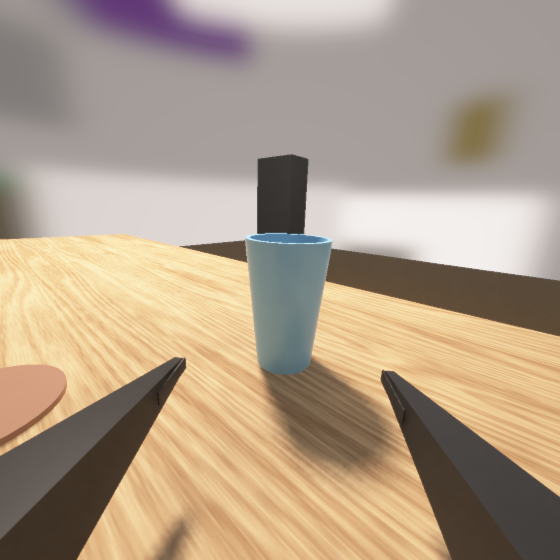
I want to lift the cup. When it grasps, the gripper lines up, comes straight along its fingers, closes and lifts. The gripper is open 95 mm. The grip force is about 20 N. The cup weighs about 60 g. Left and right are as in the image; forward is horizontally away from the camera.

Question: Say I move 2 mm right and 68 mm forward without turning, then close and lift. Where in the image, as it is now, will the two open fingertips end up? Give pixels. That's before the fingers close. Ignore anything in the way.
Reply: [220, 310] and [348, 317]

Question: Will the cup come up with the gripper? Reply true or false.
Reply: false
